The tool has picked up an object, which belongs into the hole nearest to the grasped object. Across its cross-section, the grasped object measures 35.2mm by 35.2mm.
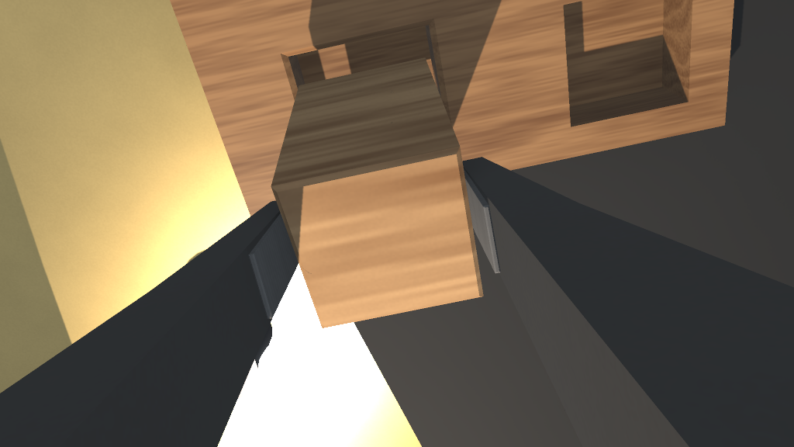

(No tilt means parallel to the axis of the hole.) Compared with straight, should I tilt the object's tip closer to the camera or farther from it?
Farther from the camera.
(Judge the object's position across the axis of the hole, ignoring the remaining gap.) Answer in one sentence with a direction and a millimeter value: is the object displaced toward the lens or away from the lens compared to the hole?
It is displaced 2.5 mm away from the lens.
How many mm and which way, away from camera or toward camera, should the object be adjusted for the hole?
2.5 mm toward the camera.
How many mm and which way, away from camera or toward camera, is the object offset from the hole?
2.5 mm away from the camera.
